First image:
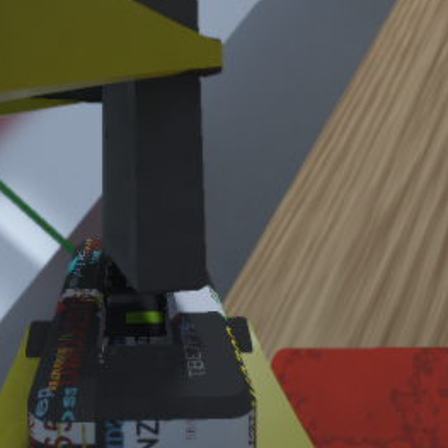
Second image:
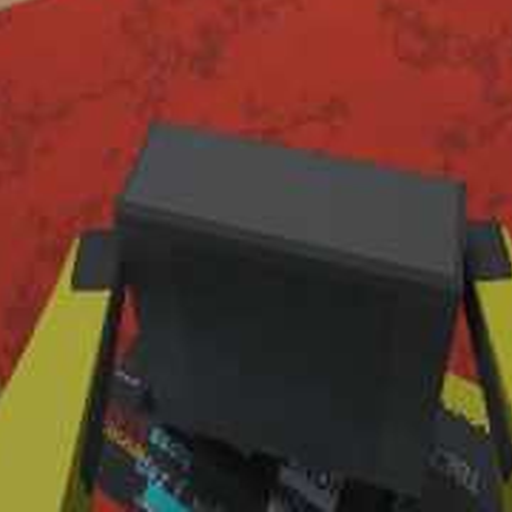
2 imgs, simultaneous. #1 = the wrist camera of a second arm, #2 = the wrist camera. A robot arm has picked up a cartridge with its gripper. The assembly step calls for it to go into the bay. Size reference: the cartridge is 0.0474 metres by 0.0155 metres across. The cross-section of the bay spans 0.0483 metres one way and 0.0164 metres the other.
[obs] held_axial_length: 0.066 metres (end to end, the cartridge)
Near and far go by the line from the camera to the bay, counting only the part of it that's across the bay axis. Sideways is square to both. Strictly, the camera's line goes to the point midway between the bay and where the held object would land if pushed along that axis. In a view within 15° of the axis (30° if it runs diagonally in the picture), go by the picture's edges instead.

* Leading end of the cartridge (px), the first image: [144, 266]
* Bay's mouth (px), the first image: [134, 283]
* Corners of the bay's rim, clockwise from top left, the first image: [108, 247], [159, 246], [174, 339], [96, 340]
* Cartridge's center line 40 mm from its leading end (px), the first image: [143, 114]
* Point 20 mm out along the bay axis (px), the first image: [133, 208]
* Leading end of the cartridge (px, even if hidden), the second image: [293, 410]
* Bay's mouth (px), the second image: [282, 434]
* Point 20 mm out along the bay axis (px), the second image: [300, 396]
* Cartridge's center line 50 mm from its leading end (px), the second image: [292, 258]
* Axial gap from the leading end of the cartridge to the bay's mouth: 5 mm
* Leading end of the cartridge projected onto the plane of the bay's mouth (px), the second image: [289, 419]
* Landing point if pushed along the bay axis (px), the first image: [145, 283]
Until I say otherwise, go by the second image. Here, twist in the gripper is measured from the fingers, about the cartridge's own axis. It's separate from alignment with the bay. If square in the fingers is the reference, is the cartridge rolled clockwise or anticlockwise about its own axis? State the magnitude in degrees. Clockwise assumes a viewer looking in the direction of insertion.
Clockwise, 14.6 degrees
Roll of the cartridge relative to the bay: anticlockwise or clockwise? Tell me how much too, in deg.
Anticlockwise, 12.6 degrees
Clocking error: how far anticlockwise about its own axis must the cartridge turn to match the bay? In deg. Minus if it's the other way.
-12.6
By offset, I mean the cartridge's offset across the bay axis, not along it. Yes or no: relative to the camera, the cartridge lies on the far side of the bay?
Yes
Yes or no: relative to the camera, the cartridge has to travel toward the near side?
Yes
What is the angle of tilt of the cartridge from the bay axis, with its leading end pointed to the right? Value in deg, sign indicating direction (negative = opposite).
10.9
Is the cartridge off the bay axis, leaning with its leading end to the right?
Yes
